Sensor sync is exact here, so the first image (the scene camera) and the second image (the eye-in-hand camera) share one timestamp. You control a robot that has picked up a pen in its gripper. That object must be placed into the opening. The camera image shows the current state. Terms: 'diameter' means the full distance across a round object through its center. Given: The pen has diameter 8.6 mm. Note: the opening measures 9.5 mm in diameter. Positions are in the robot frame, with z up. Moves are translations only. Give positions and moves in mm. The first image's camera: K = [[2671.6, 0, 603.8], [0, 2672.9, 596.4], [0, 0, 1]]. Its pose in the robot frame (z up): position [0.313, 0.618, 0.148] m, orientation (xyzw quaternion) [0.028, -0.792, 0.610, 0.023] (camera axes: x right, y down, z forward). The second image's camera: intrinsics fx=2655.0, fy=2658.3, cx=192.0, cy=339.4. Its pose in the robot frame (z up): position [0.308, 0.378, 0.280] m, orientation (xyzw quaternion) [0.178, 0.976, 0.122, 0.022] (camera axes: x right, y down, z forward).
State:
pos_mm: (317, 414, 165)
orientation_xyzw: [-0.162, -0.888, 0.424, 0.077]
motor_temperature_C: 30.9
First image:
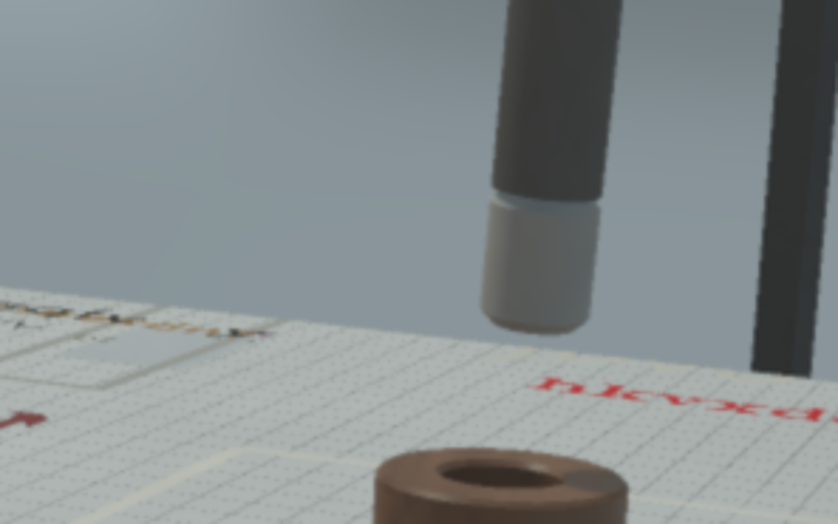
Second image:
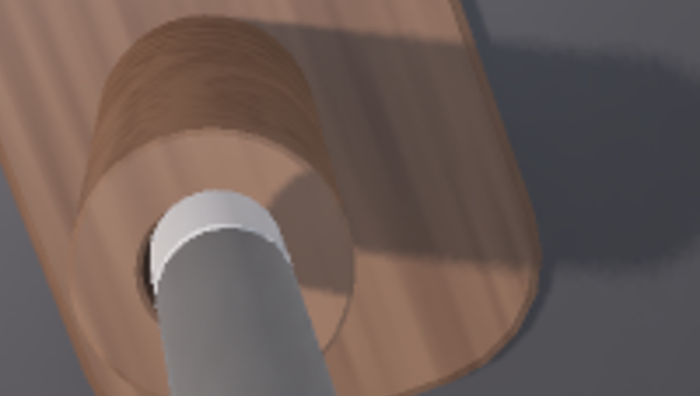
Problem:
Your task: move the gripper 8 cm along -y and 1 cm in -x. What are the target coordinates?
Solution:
(307, 334, 165)

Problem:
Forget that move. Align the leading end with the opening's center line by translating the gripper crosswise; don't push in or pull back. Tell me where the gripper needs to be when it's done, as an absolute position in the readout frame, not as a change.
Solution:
(319, 418, 165)

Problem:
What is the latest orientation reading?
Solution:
[-0.162, -0.888, 0.424, 0.077]
